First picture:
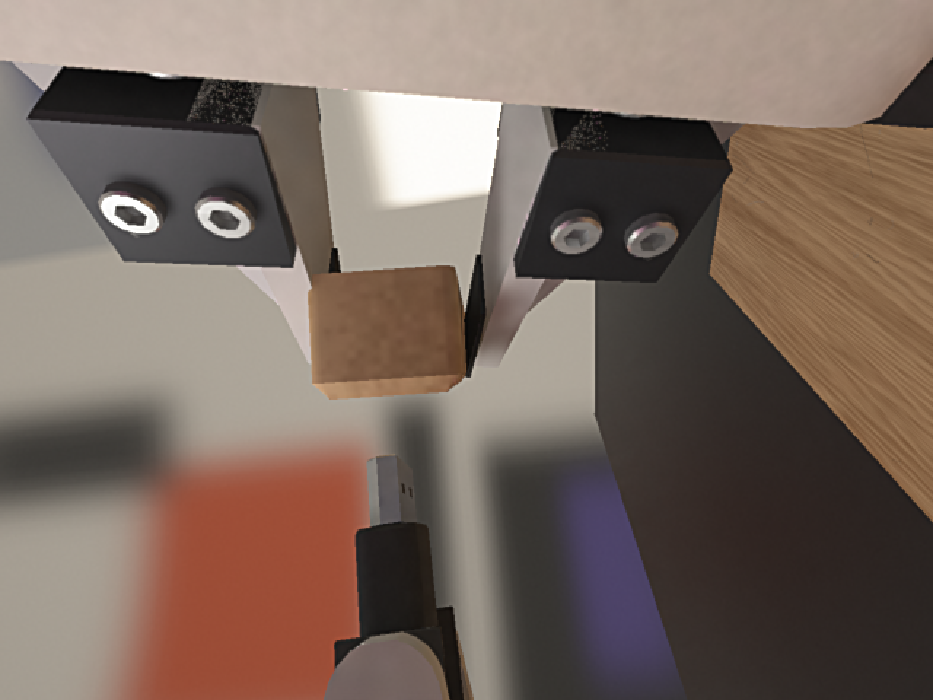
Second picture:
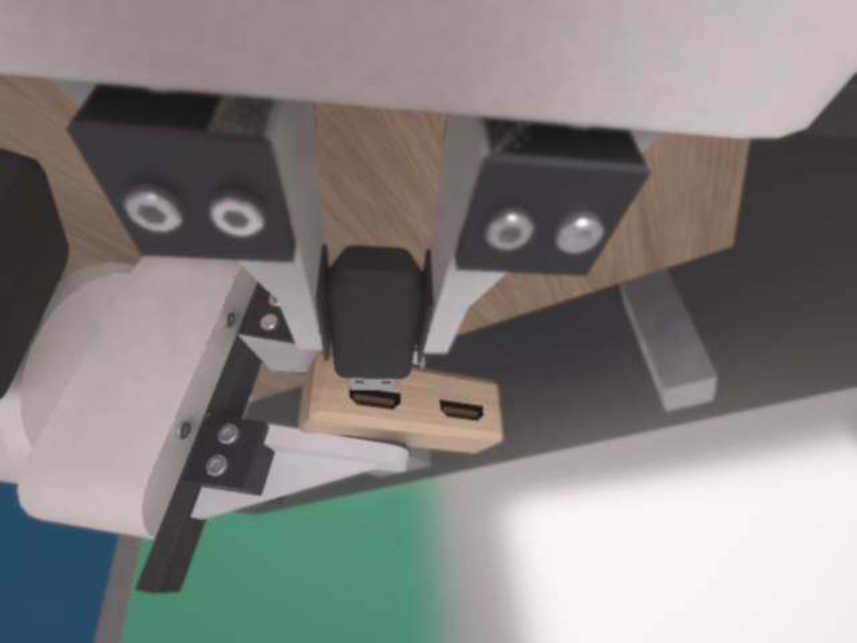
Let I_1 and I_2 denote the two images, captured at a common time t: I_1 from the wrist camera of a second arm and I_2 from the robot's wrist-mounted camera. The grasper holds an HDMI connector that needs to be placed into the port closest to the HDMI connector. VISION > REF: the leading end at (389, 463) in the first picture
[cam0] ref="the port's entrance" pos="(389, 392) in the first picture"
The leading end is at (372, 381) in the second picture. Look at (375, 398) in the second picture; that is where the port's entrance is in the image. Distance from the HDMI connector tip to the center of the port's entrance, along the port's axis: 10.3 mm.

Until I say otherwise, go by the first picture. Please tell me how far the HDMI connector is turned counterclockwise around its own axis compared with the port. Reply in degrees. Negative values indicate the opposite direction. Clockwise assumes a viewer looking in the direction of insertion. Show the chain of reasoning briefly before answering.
Across its leading end, its midline runs from (374, 465) to (404, 461)
Matched to the port, that would run from (374, 465) to (404, 461)
So it's rolled about 0°
=> 0
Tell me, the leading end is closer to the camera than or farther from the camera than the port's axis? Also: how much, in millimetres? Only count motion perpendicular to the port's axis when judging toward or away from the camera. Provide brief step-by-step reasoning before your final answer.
The first picture: leading end at (389, 463), port at (389, 392)
The second picture: leading end at (372, 381), port at (375, 398)
Let g be the gap along the axis, d the offset away from the first picture's camera, and s the offset to the right in the first picture
s ≈ -0.6 mm
In the first picture it looks 10.5 mm out along the axis: 1.0 g - 0.03 d = 10.5
In the second picture it looks -3.4 mm across the axis (down is positive): 0.85 d - 0.52 s = -3.4
Solving: g = 10.4 mm, d = -4.4 mm
=> closer, 4.4 mm
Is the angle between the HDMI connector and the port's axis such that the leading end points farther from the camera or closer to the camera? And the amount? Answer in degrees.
farther, 19°
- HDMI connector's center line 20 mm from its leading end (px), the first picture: (401, 613)
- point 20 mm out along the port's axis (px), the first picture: (397, 520)
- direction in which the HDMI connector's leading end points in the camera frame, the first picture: [-0.13, -0.92, 0.36]
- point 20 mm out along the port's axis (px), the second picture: (404, 370)
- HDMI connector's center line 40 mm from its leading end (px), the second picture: (376, 276)
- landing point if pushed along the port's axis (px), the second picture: (359, 395)
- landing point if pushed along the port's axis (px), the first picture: (385, 393)
